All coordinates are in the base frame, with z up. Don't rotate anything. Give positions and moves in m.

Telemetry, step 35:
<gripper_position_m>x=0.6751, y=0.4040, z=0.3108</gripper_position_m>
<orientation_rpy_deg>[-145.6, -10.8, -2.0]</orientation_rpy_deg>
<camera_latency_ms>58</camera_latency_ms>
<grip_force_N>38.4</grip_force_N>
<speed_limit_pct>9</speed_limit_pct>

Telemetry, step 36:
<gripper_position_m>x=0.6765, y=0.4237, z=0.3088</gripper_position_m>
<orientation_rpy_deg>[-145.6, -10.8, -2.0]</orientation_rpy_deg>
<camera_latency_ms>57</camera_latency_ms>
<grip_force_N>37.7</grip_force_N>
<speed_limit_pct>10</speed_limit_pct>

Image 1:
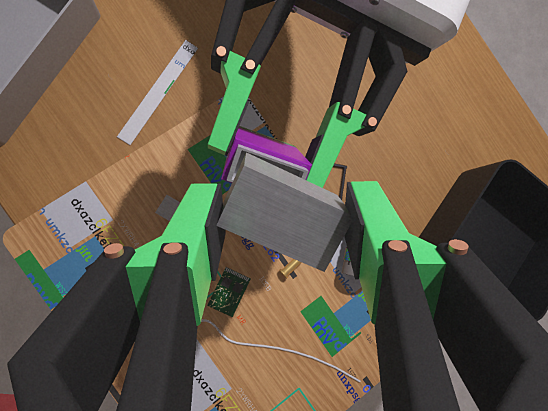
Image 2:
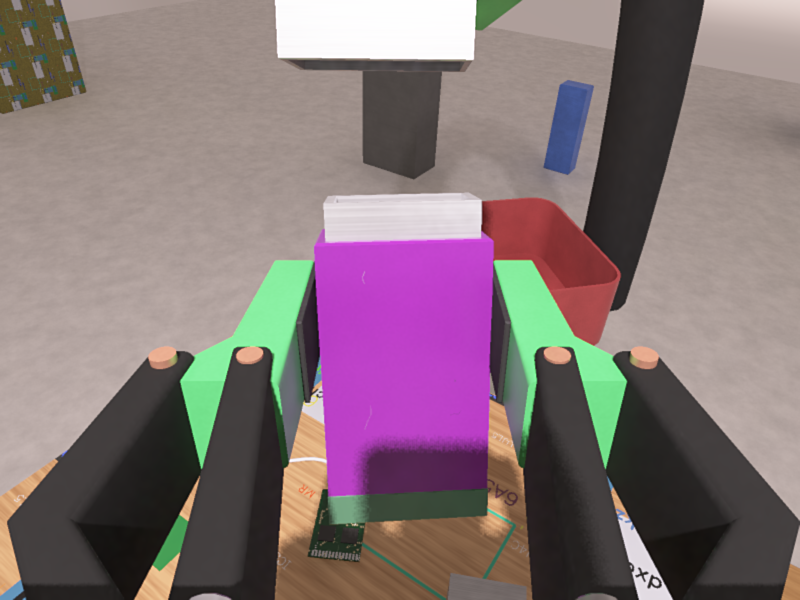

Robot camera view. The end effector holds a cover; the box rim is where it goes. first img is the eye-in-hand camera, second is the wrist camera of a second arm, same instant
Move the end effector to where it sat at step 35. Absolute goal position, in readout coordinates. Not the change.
x=0.6751, y=0.4040, z=0.3108
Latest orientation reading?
[-145.6, -10.8, -2.0]
